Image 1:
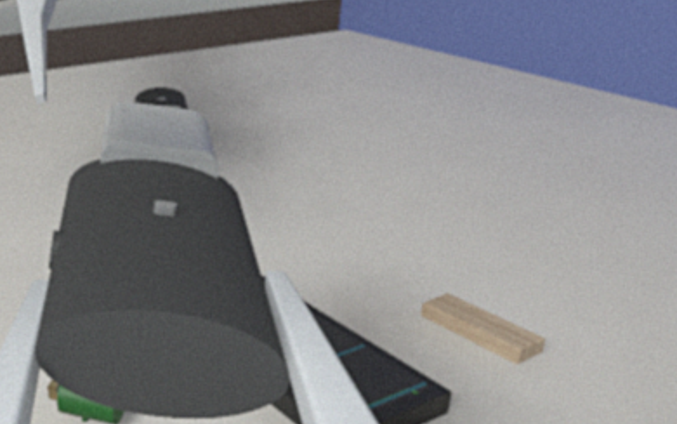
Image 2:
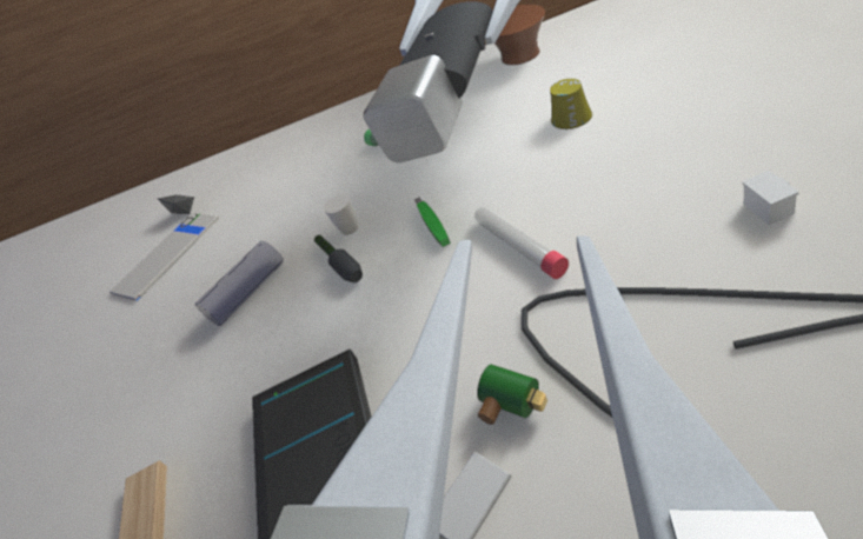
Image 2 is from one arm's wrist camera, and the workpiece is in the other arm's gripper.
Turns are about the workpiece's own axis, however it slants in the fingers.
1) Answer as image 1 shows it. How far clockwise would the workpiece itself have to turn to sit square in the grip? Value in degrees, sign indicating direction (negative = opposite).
-11
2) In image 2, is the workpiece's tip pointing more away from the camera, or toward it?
toward
